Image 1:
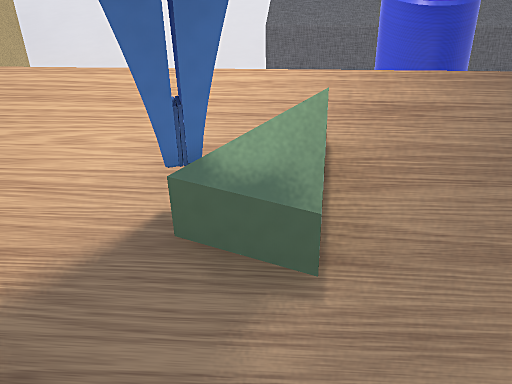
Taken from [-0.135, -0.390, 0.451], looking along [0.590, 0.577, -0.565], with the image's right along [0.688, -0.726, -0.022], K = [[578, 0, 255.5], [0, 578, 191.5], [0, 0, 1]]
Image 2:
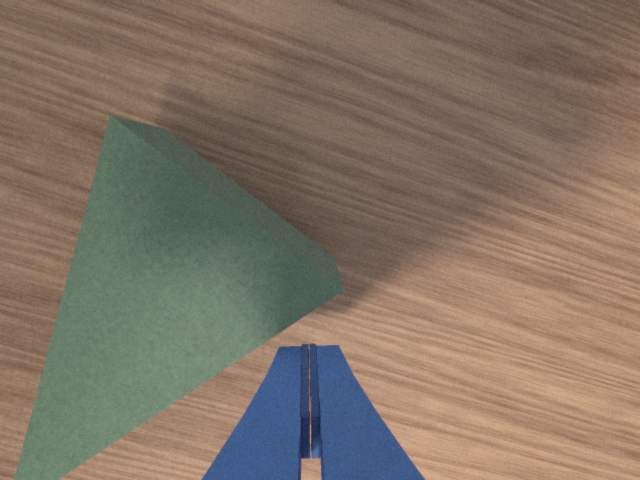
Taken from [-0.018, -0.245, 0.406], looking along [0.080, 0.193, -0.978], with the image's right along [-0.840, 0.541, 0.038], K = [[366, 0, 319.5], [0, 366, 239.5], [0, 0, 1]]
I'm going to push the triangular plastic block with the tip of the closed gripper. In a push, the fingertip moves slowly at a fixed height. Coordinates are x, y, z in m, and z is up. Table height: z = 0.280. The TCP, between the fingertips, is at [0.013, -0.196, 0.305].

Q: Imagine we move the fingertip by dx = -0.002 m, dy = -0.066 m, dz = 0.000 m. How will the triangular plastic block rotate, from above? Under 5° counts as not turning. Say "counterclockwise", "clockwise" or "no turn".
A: counterclockwise

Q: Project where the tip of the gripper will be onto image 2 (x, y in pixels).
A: [180, 170]

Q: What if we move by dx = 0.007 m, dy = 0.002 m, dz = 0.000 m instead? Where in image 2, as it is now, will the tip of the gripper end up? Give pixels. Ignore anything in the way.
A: [293, 378]
